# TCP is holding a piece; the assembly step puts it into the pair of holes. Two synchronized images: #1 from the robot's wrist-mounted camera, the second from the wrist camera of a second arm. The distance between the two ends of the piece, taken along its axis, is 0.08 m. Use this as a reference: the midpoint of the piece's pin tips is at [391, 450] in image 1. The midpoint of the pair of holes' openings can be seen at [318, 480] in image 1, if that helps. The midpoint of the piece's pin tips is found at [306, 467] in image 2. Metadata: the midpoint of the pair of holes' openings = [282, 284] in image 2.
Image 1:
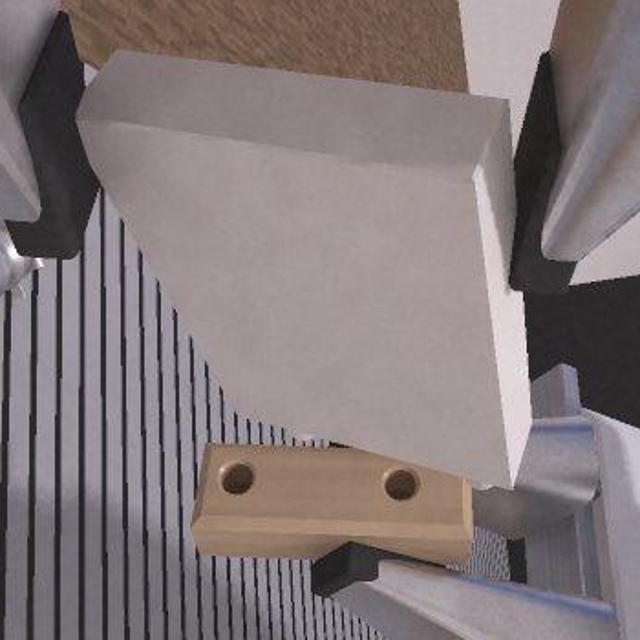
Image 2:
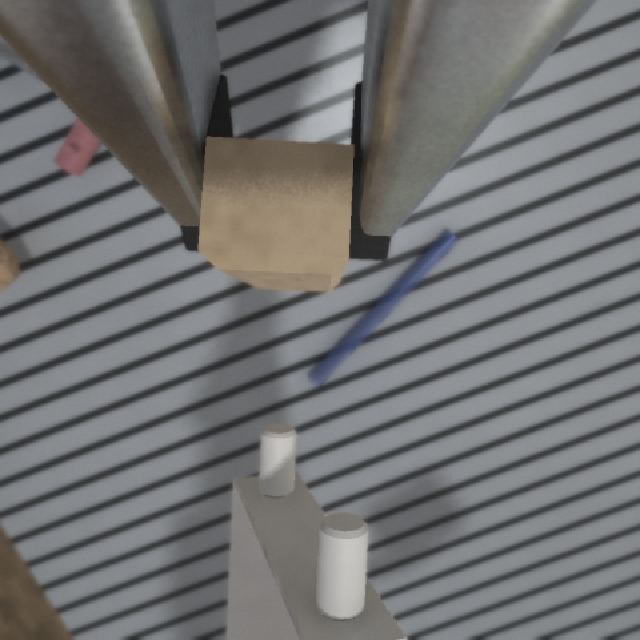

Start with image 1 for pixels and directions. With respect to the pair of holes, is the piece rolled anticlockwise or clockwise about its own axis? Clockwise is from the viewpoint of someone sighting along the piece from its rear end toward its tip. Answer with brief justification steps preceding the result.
Across its tip, its midline runs from [291, 423] to [498, 479]
Matched to the pair of holes, that would run from [282, 454] to [502, 445]
So it's rolled about 18° clockwise
Final answer: clockwise
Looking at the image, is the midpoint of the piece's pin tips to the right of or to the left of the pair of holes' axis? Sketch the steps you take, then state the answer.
Tip at [391, 450], pair of holes at [318, 480]
Gap along the axis ≈ 26.8 mm
Pushed straight in, it lands at [388, 511]
Its miss has a component of 68.5 px to the right
Scale that way ≈ 5.03 px/mm
Offset = 68.5 / 5.03 = 13.6 mm
Final answer: right
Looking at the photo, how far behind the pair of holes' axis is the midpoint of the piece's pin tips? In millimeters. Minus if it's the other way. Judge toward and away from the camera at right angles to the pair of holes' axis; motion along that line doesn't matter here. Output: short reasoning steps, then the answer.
Image 1: tip at [391, 450], pair of holes at [318, 480]
Image 2: tip at [306, 467], pair of holes at [282, 284]
Let g be the gap along the axis, d the offset away from image 1's camera, and s the offset to the right in image 1
s ≈ 13.6 mm
In image 1 it looks 3.6 mm out along the axis: 0.41 g + 0.91 d - 0.08 s = 3.6
In image 2 it looks 26.0 mm out along the axis: 1.0 g + 0.01 d - 0.05 s = 26.0
Solving: g = 26.7 mm, d = -6.9 mm
Final answer: -6.9
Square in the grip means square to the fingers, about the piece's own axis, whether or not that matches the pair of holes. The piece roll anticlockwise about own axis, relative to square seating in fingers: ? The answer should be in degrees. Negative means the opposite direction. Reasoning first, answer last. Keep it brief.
Across its tip, its midline runs from [291, 423] to [498, 479]
Square in the fingers, that would run from [282, 454] to [502, 445]
So it's rolled about 18° clockwise
Final answer: -18
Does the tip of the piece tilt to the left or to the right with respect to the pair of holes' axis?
right
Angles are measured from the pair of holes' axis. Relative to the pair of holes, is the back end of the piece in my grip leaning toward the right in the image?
No
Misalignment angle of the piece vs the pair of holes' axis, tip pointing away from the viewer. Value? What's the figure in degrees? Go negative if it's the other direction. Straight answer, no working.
-1
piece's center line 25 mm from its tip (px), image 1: [365, 376]
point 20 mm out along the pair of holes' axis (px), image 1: [314, 434]
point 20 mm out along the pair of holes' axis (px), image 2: [275, 404]
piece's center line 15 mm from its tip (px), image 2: [301, 568]
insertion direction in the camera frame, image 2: [0.05, -0.99, 0.12]
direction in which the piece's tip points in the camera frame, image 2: [0.05, -1.00, -0.05]
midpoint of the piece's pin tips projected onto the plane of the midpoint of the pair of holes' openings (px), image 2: [316, 280]
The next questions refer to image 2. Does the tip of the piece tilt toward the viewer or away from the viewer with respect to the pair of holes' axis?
toward
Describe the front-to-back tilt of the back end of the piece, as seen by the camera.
Leaning away from the camera
